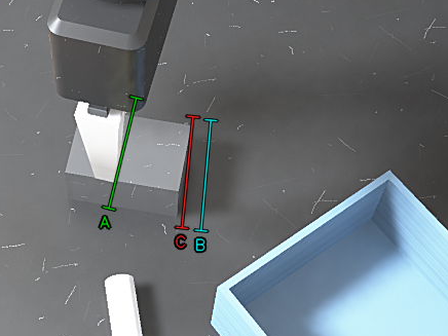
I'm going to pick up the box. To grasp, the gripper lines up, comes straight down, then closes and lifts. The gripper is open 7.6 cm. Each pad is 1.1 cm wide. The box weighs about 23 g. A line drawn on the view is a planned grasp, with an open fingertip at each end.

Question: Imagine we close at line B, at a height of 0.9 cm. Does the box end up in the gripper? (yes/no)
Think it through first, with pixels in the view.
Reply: Open fingertips: (201, 230) and (210, 120)
Way in: clear.
Between the pads: nothing. They close 0.6 cm to the side of it.
Answer: no
